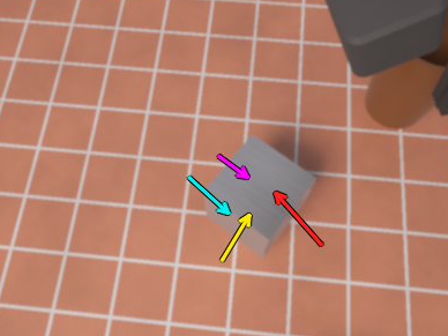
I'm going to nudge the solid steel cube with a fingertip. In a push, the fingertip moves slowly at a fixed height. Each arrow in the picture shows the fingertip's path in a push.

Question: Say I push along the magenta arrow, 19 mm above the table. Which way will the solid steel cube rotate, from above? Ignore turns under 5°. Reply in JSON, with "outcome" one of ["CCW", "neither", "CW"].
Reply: {"outcome": "CW"}

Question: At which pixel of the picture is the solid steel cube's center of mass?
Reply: (257, 198)

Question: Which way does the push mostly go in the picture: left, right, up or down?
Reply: right

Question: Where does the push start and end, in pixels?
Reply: From (219, 156) to (247, 177)
